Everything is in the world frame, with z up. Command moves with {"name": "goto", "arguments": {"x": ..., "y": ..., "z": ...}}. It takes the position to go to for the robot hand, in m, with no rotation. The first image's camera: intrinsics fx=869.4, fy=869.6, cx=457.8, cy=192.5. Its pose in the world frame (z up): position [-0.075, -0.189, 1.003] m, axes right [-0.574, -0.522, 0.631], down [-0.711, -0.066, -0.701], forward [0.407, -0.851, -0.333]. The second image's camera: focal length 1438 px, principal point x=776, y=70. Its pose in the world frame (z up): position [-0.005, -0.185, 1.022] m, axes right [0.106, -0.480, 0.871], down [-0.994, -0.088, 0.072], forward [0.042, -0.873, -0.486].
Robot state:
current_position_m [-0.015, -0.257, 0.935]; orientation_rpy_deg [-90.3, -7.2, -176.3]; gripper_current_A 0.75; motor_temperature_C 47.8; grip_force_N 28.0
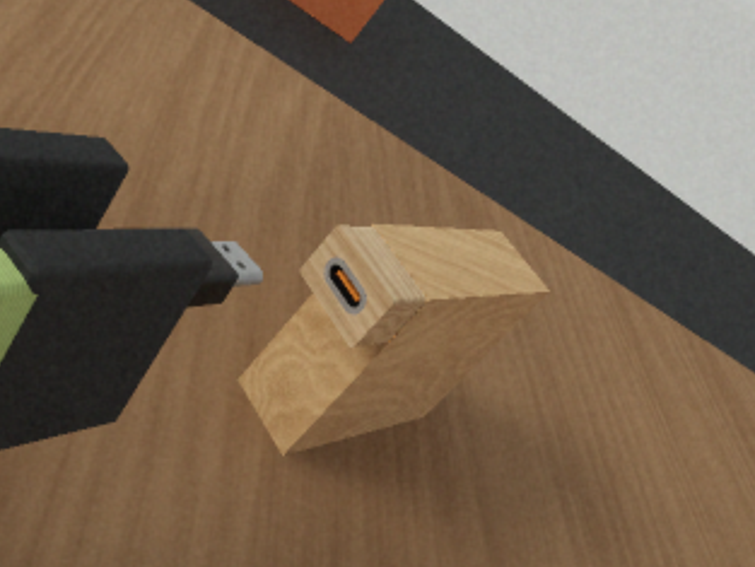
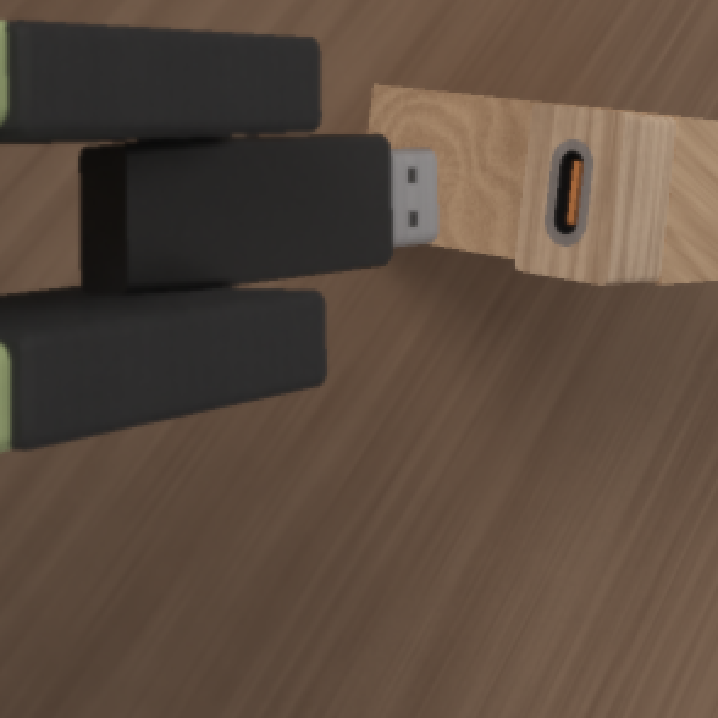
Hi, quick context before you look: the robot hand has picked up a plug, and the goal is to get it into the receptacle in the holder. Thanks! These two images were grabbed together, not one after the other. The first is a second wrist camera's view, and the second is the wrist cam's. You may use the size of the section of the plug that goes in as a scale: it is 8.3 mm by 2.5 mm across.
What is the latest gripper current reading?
0.75 A

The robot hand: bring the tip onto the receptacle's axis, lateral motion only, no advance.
{"name": "goto", "arguments": {"x": -0.015, "y": -0.257, "z": 0.929}}

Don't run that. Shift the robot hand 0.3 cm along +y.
{"name": "goto", "arguments": {"x": -0.015, "y": -0.254, "z": 0.935}}
